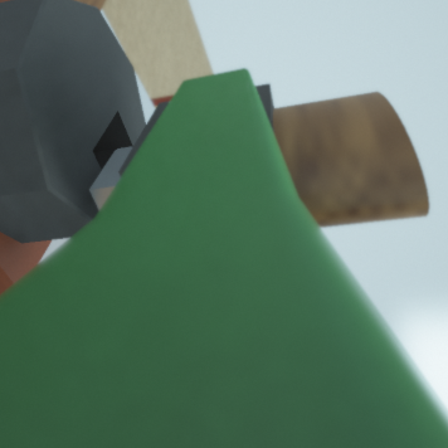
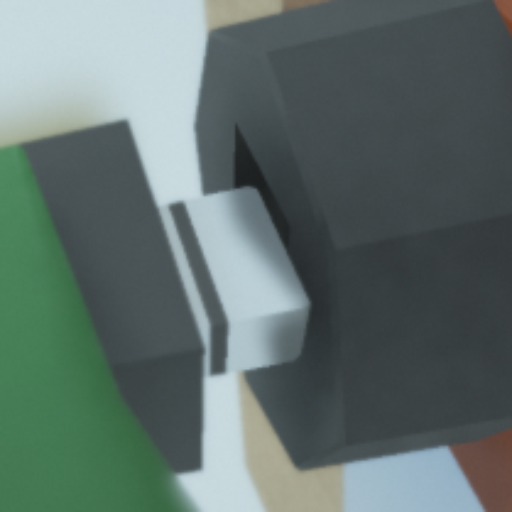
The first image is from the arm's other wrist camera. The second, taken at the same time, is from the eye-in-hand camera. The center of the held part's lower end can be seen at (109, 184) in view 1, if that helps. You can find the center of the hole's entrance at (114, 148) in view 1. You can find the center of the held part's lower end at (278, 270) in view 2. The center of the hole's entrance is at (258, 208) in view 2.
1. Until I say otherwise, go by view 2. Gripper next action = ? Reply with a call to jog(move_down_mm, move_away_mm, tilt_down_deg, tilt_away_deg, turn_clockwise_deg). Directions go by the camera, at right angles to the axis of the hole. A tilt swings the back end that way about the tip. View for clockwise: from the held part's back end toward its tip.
jog(-6.7, 9.3, 0, 0, -4)

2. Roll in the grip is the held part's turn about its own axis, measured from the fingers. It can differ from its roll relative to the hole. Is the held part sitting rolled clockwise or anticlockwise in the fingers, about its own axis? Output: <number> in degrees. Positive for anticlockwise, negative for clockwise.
-11
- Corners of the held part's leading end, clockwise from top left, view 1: (114, 150), (126, 180), (104, 222), (89, 189)
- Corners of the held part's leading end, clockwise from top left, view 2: (256, 188), (310, 303), (300, 354), (252, 242)
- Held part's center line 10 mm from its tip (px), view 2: (175, 291)
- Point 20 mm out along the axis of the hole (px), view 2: (78, 246)
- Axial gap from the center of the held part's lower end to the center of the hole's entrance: 2 mm
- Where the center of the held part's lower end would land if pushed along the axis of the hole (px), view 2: (296, 266)
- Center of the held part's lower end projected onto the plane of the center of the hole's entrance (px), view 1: (102, 185)

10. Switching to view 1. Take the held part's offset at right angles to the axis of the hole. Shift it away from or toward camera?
Away
